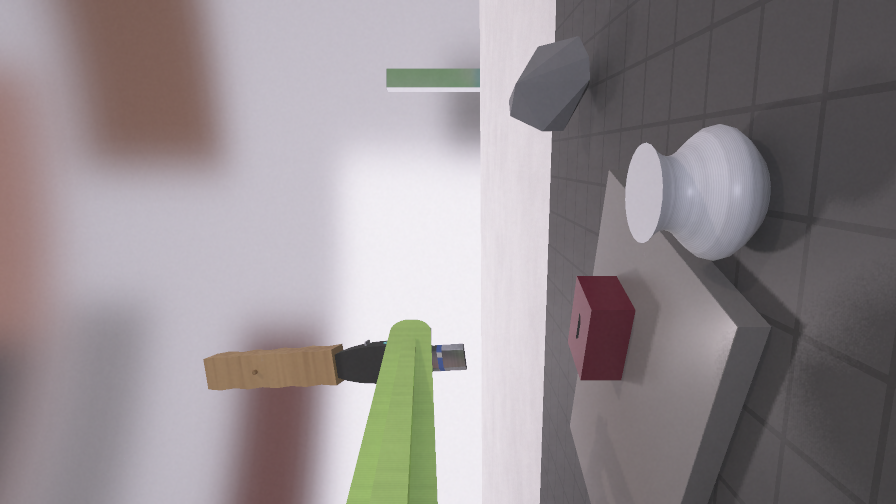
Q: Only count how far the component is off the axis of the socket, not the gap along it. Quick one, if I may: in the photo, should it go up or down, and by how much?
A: Up, 7.0 mm
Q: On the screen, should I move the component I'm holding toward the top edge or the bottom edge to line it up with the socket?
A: top
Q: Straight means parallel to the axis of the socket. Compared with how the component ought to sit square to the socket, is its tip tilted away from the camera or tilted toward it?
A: Toward it
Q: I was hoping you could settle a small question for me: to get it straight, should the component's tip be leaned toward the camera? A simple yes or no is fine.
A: No
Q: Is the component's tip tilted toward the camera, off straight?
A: Yes.
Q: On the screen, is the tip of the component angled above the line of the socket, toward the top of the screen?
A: Yes
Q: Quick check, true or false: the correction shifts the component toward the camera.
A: True
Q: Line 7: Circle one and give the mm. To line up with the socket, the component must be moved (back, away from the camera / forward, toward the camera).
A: Forward, toward the camera, 4.1 mm
